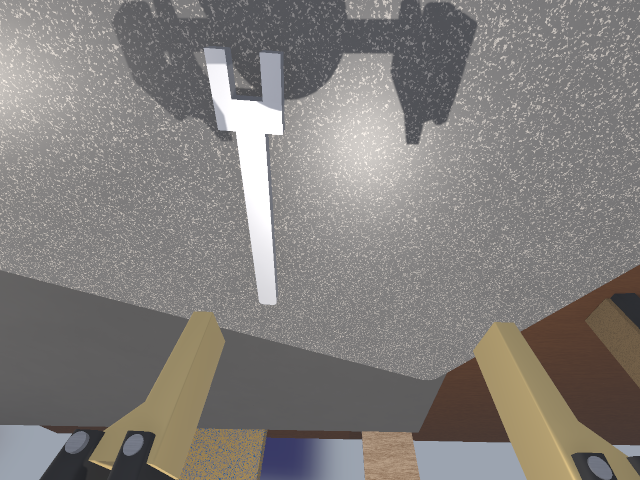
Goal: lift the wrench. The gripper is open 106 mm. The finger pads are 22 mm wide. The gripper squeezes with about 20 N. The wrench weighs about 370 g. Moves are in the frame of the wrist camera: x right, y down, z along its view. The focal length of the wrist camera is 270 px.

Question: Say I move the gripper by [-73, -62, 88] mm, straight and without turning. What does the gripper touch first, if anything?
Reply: Nothing

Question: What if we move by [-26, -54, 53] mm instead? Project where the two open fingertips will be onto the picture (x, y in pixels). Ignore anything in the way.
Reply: [209, 210] and [385, 215]

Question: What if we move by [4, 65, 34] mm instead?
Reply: [250, 429] and [450, 438]

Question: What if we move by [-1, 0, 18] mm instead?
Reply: [232, 314] and [458, 323]

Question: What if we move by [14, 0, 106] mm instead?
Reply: [286, 284] and [420, 289]
